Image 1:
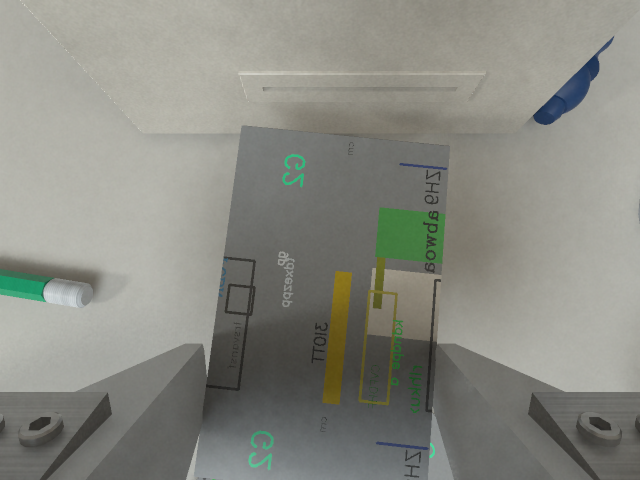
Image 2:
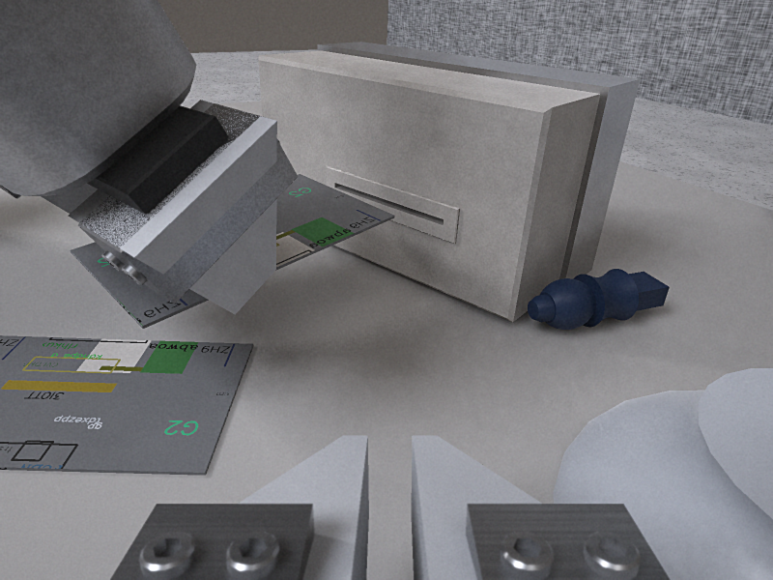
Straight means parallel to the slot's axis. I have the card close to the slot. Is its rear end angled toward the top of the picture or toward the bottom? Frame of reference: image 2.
Bottom
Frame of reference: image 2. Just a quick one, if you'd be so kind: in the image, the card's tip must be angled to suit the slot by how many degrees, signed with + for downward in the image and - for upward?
+2°
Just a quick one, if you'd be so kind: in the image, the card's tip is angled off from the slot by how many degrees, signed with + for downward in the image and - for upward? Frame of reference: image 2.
-2°
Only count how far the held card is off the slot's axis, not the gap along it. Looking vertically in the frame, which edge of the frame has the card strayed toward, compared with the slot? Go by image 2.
The top edge
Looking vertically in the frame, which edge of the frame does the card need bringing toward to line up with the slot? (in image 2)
The bottom edge
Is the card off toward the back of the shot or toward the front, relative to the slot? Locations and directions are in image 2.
Toward the back
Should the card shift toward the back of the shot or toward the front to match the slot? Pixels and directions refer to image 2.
Toward the front
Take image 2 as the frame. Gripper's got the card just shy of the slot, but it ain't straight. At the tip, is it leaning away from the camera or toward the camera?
Toward
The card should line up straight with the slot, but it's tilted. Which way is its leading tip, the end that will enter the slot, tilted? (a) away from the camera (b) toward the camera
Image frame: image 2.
b
